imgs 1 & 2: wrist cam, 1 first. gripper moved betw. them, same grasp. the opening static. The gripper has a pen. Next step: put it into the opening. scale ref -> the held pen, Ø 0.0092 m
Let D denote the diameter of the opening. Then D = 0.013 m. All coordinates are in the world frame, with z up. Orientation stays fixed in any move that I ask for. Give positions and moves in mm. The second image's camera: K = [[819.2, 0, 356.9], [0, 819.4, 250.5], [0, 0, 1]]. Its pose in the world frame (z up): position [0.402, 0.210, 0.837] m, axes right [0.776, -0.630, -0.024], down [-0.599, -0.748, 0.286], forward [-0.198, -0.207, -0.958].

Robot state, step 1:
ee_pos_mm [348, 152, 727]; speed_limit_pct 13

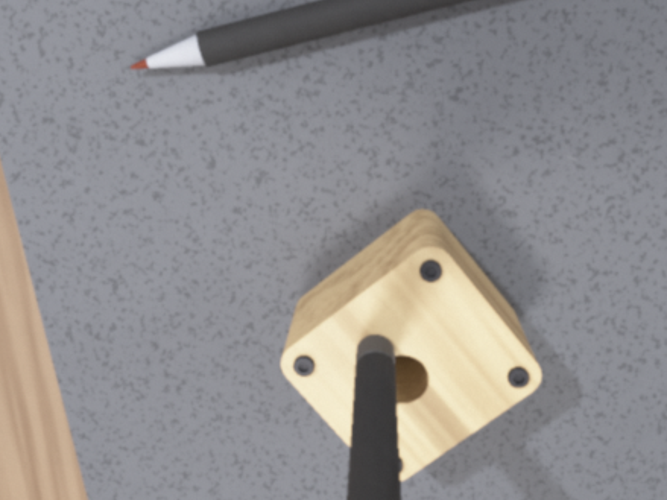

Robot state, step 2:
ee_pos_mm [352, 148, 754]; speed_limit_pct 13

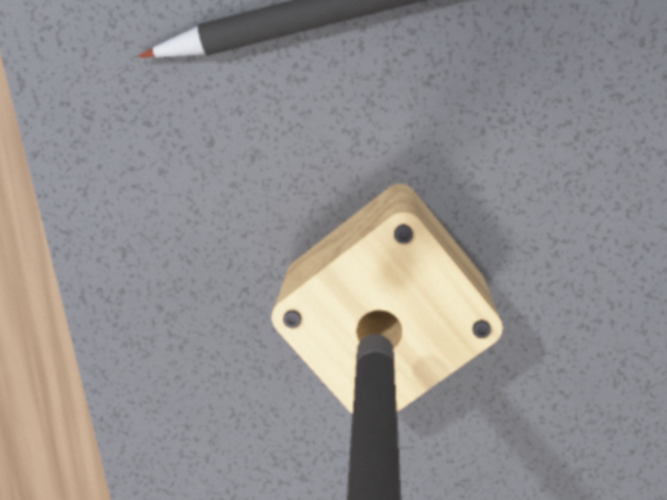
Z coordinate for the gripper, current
754 mm
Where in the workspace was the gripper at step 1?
[348, 152, 727]
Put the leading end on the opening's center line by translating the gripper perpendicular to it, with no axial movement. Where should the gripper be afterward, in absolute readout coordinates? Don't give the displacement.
[349, 142, 754]
